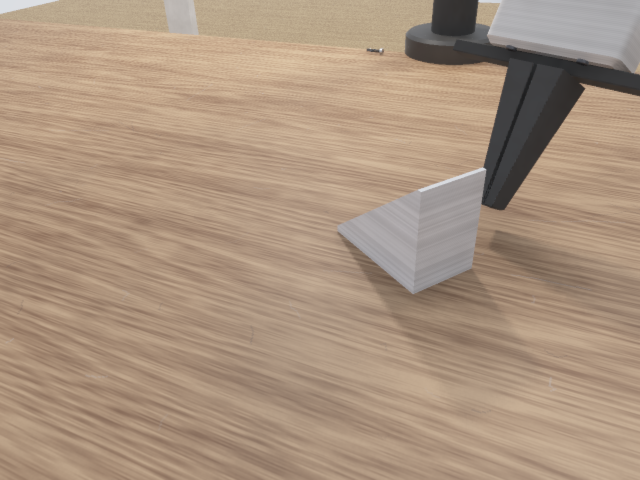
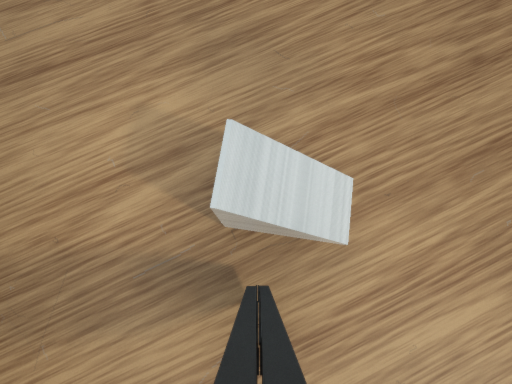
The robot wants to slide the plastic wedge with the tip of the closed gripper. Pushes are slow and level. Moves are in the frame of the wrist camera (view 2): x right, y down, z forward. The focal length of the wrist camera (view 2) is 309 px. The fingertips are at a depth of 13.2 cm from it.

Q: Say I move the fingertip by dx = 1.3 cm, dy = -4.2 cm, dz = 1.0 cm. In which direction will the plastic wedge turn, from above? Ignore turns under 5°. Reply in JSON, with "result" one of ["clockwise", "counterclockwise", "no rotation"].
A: {"result": "counterclockwise"}

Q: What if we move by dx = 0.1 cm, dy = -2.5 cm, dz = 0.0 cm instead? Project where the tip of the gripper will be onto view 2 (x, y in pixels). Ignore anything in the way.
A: (260, 240)

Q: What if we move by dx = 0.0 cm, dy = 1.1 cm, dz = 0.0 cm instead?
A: (257, 325)

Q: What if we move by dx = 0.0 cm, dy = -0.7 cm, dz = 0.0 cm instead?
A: (257, 282)

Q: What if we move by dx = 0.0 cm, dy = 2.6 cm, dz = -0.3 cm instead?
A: (257, 363)

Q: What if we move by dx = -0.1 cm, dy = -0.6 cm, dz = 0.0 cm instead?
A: (256, 284)
